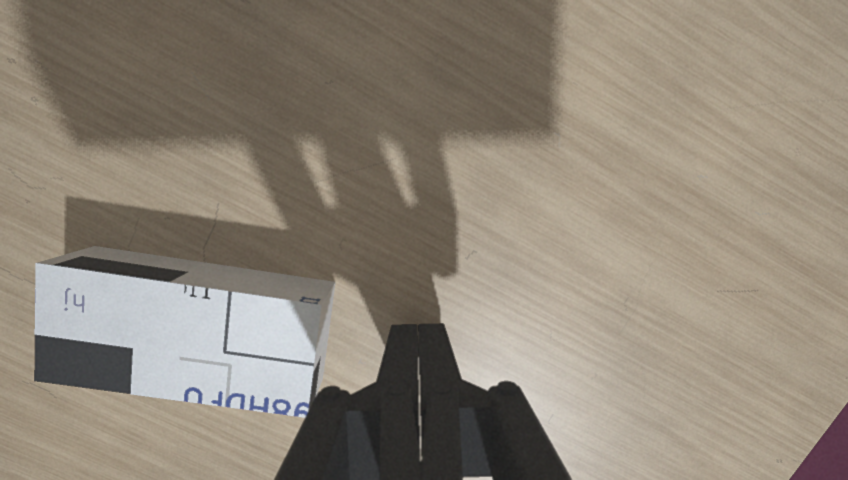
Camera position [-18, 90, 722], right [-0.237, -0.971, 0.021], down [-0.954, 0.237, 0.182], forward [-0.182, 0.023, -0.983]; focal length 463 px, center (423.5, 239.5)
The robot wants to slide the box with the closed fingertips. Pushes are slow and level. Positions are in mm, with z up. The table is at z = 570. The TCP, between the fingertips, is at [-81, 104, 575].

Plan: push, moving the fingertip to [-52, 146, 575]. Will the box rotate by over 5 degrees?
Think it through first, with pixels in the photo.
The push goes from [418, 348] to [274, 294].
In the photo, it goes mostly left.
The center of mass is at [195, 328]. Projected to the push's height, it's at [206, 319].
The push's line passes above the center of mass.
Pushing left, above the center of mass, turns it counterclockwise.
Answer: Yes.

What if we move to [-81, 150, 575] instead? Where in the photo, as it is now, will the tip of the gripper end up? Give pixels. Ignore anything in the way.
[288, 379]
